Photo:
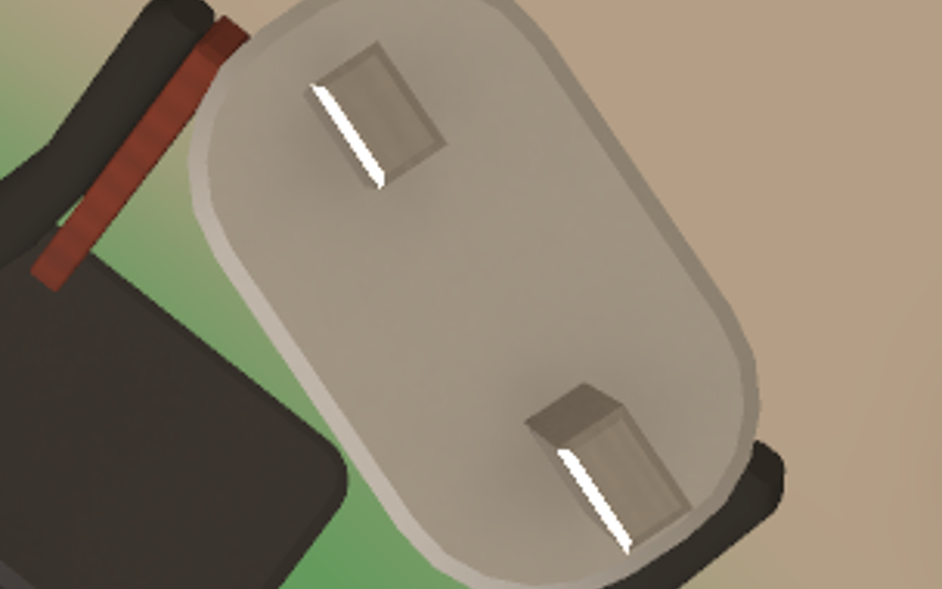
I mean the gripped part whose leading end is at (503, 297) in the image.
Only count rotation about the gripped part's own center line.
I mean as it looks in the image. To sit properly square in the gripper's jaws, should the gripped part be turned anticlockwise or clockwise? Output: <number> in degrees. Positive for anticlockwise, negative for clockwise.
18
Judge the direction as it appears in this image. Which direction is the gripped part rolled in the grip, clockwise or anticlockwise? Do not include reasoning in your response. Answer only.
clockwise
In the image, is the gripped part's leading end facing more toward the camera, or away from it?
toward
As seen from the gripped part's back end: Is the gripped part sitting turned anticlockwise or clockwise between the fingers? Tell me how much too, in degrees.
18 deg anticlockwise
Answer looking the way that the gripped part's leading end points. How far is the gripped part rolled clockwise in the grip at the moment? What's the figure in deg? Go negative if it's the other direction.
-18
